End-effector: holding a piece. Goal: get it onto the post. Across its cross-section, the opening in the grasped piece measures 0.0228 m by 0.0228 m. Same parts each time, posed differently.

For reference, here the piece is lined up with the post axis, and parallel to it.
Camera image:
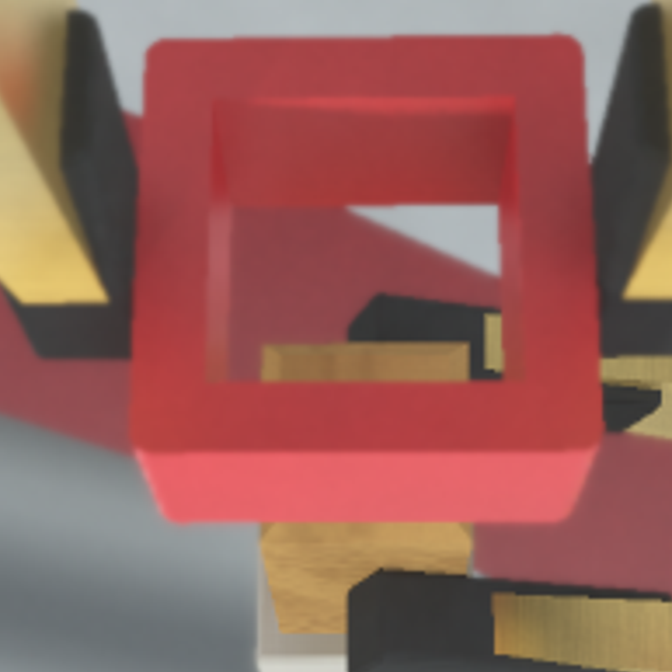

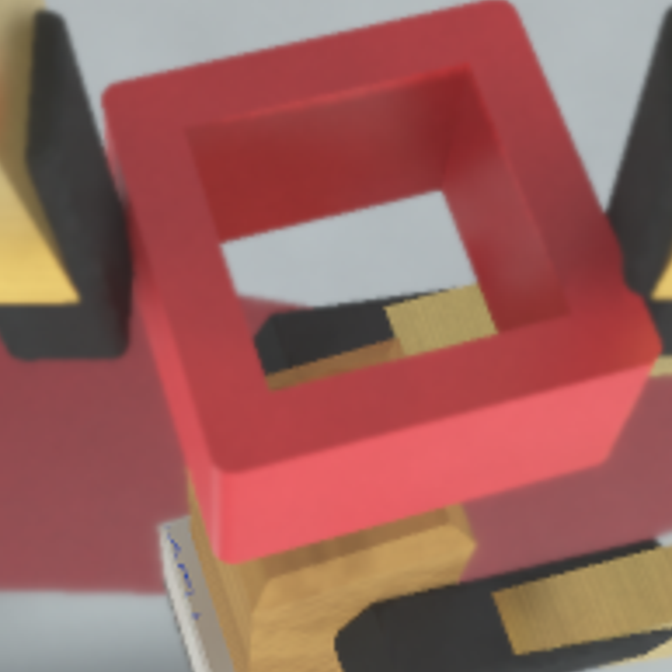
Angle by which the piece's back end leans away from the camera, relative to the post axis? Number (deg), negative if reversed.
4
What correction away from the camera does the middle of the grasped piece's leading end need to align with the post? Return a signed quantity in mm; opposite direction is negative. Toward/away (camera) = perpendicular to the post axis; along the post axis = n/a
-7.2
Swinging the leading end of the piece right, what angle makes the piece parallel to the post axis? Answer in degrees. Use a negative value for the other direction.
-1
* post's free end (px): (329, 464)
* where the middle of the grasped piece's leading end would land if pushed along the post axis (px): (346, 390)

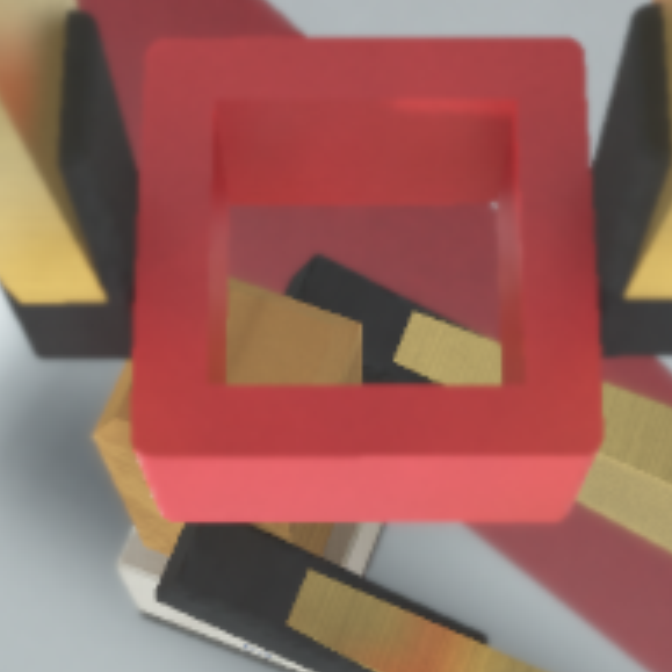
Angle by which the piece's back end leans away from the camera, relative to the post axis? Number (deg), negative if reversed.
-1
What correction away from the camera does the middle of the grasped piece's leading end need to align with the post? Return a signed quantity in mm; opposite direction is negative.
8.1
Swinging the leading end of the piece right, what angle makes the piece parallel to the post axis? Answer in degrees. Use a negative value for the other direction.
0
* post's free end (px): (226, 371)
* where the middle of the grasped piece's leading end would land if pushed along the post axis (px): (363, 433)

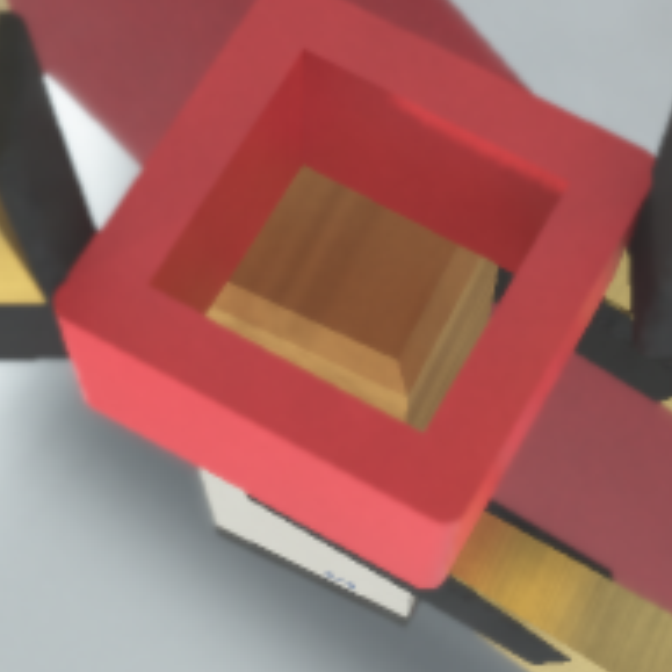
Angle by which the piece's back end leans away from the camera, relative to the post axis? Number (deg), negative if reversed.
1
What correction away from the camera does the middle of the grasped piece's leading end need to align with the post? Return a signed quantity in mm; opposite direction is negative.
10.8
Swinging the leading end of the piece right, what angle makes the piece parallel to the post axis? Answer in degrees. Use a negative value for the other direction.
2
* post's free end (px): (353, 241)
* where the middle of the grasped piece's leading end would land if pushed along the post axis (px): (353, 354)

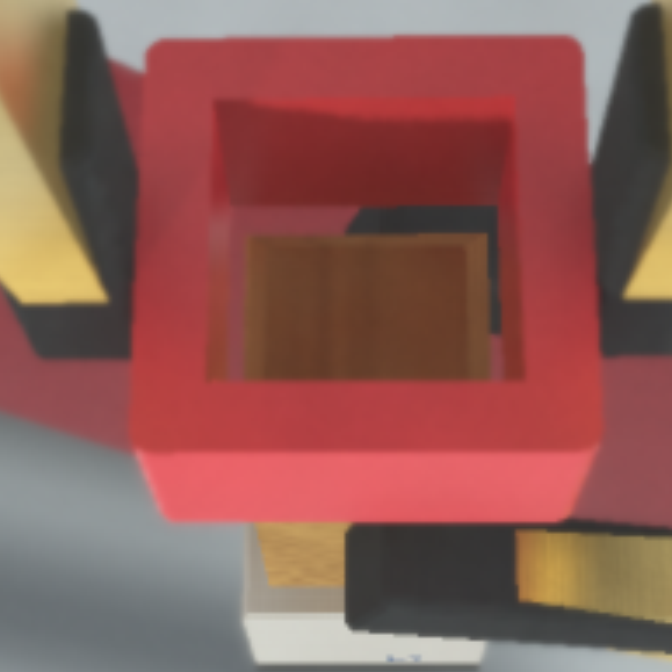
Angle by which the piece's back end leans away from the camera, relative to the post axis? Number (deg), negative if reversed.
0
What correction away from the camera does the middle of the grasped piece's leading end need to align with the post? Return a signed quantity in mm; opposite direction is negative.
-0.6
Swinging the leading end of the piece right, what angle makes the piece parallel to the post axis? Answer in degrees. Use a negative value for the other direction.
0
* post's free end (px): (366, 338)
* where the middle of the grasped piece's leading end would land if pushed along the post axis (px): (364, 330)
